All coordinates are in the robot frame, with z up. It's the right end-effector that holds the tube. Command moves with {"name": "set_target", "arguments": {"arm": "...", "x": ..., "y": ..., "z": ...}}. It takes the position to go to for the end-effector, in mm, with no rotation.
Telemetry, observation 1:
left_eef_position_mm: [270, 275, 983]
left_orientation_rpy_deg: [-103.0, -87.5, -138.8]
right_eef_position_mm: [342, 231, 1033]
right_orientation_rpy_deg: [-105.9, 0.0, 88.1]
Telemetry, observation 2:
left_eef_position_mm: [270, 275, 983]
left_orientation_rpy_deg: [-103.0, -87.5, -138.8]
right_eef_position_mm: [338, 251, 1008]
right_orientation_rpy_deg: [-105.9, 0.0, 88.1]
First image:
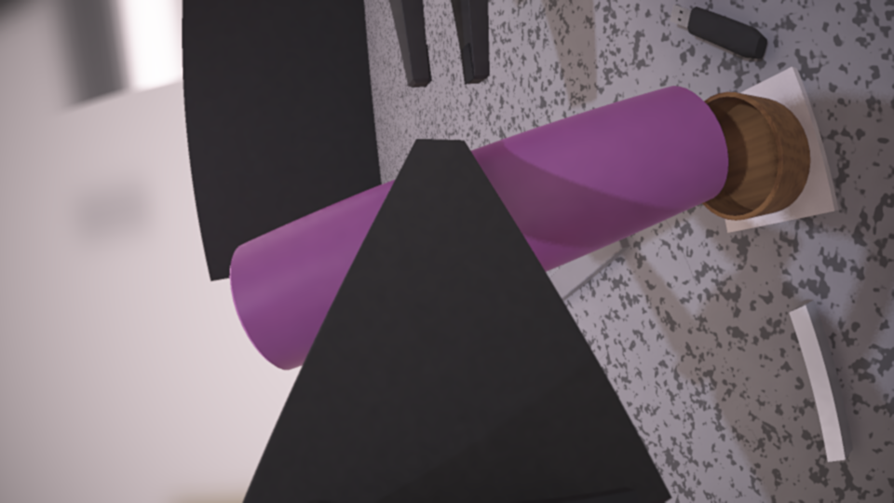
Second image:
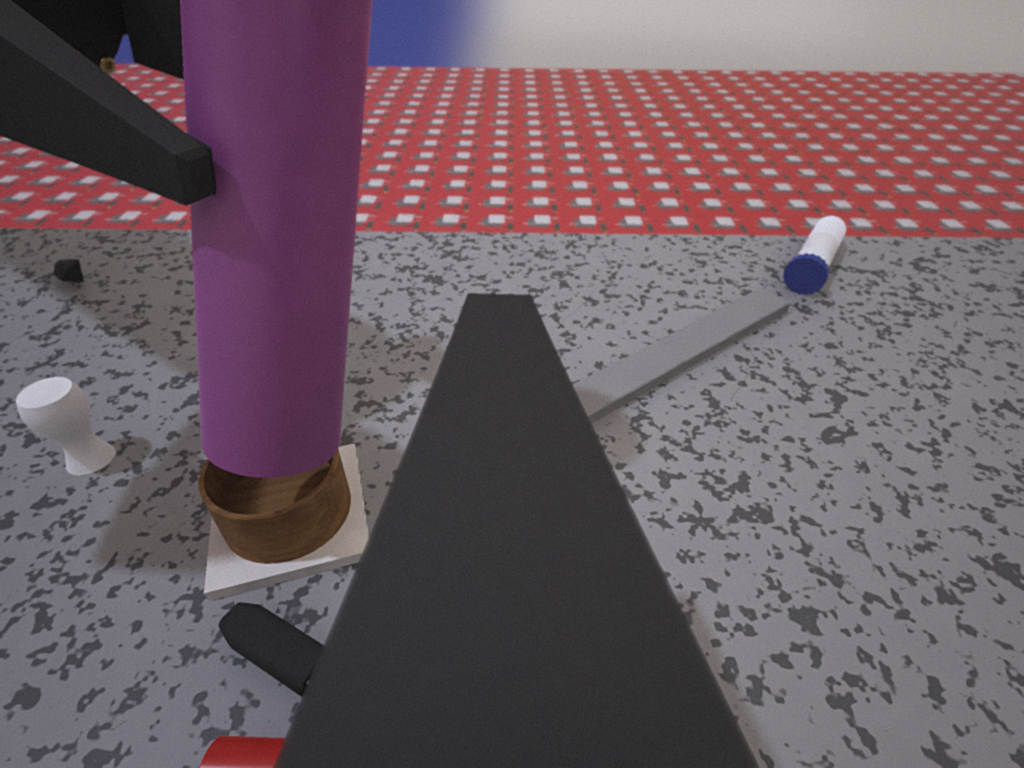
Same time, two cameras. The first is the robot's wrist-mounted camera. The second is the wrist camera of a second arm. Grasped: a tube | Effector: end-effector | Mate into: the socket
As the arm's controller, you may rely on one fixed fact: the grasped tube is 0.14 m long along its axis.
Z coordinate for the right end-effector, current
1008
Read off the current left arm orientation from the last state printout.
[-103.0, -87.5, -138.8]
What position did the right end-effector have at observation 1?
[342, 231, 1033]
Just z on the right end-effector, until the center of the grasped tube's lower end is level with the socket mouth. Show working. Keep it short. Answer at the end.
Now at [338, 251, 1008]
Move by [0, 0, -16]
x: 338 + 0 = 338
y: 251 + 0 = 251
z: 1008 - 16 = 992
Final answer: {"name": "set_target", "arguments": {"arm": "right", "x": 338, "y": 251, "z": 992}}
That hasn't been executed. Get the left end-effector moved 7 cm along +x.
{"name": "set_target", "arguments": {"arm": "left", "x": 340, "y": 275, "z": 983}}
